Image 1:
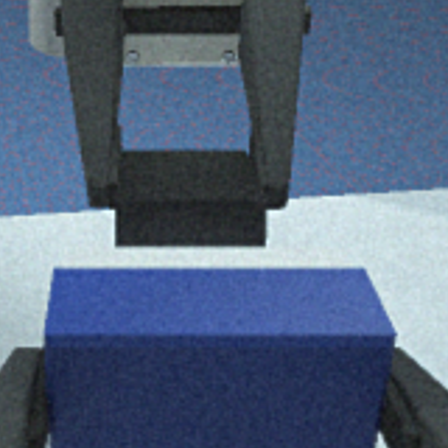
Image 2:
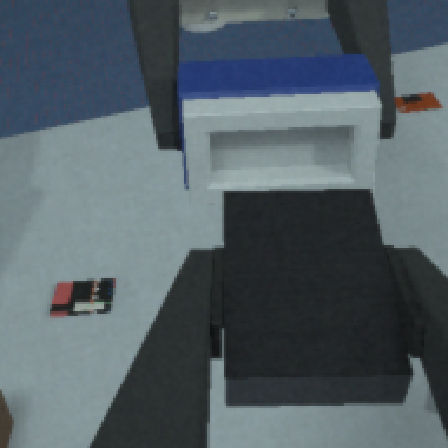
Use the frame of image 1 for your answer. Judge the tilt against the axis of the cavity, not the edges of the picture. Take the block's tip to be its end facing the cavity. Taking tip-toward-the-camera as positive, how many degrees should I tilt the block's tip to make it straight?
-11 degrees
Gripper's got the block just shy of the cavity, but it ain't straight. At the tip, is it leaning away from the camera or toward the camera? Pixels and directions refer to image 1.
Toward
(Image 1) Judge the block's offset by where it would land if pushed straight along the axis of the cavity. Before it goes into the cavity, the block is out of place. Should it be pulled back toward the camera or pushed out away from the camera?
Pushed out
